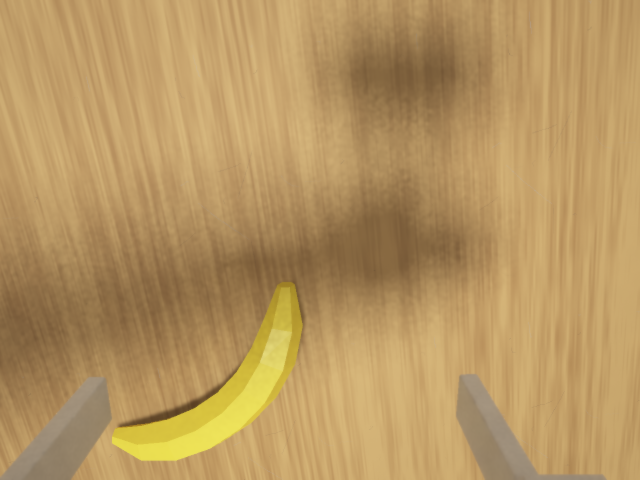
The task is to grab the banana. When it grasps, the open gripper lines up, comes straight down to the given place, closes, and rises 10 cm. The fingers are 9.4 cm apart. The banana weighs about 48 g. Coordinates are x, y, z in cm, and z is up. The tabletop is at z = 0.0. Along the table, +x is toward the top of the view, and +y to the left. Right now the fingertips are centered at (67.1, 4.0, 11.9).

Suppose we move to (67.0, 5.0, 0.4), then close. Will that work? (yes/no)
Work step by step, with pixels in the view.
Open fingertips: (189, 264) and (370, 263)
Their height above the table: 0.4 cm
Way in: clear.
Between the pads: nothing. They close 0.5 cm to the side of it.
Answer: no

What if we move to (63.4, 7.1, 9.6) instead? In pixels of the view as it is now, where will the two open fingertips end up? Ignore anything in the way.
(61, 451) and (336, 449)

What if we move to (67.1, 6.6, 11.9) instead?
(15, 396) and (360, 393)
